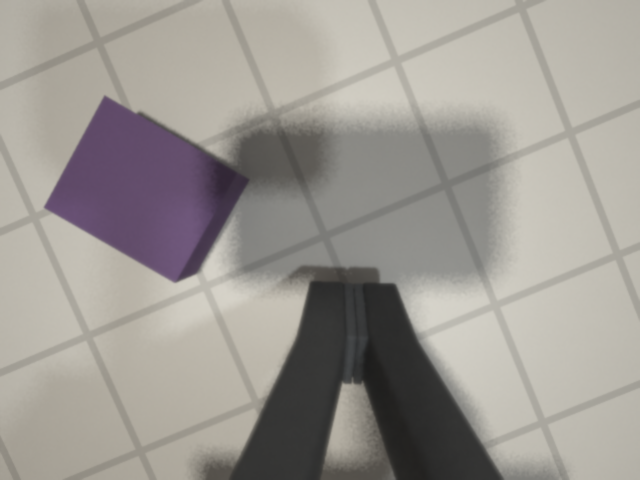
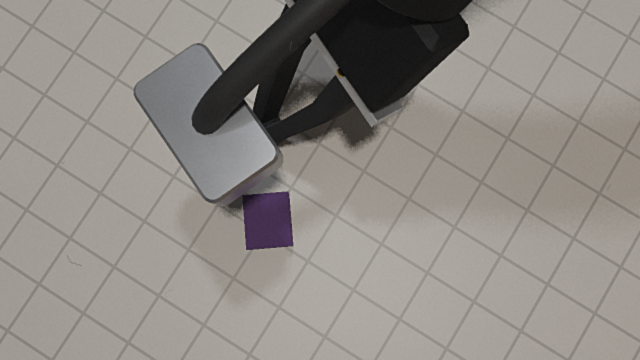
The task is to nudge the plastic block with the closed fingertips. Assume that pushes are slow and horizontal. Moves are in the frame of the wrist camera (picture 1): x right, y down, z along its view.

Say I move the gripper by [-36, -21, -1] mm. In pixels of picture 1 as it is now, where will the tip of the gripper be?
[205, 221]

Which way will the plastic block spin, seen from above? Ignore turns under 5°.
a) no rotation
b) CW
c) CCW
a
